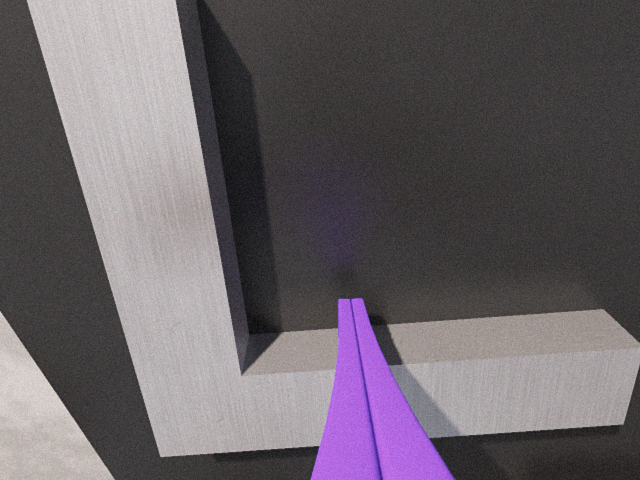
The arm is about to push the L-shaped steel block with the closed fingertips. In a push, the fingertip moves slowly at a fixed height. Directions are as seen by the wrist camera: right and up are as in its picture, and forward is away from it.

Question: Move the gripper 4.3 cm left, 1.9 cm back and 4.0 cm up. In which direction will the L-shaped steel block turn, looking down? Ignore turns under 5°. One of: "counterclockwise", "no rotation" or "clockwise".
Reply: counterclockwise

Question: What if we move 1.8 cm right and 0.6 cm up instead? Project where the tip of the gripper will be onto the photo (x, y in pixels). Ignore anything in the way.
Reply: [420, 285]

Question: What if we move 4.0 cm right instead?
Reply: [508, 310]

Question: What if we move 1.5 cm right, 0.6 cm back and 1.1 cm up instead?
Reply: [414, 269]

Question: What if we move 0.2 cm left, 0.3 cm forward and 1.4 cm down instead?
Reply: [341, 361]

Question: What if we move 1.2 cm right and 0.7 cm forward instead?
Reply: [392, 305]
